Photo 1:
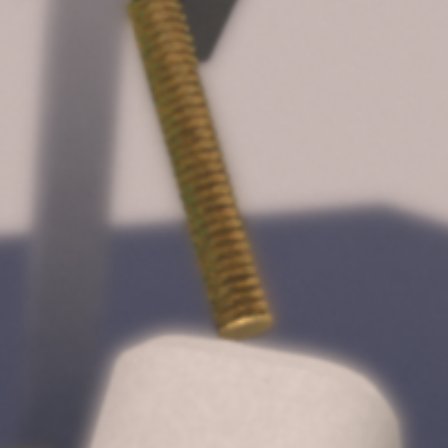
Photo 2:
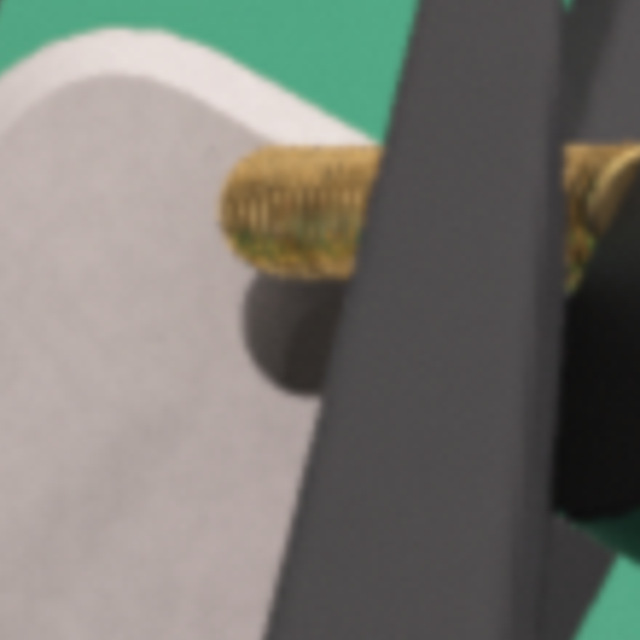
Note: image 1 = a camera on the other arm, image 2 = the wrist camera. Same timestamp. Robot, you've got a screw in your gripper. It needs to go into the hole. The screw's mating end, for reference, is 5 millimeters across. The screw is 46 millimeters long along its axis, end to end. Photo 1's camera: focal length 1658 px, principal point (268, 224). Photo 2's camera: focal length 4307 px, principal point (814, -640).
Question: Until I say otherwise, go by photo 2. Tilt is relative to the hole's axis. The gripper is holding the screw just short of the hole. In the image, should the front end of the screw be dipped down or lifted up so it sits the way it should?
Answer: down
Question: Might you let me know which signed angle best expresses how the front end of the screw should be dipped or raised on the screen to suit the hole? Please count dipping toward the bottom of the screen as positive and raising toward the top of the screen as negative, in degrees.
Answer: +6°
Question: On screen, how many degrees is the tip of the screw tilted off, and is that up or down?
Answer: 6°, up
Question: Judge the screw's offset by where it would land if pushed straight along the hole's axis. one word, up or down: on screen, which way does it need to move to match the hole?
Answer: down
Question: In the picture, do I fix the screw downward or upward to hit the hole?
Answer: Fix it downward in the picture.
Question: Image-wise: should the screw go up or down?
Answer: Down
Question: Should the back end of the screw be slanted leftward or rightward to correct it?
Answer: It should be slanted leftward.
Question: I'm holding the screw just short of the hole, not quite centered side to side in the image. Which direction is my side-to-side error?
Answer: Leftward.
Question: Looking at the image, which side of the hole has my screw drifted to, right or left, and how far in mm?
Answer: Left, 2 mm
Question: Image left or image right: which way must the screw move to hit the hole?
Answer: Image right
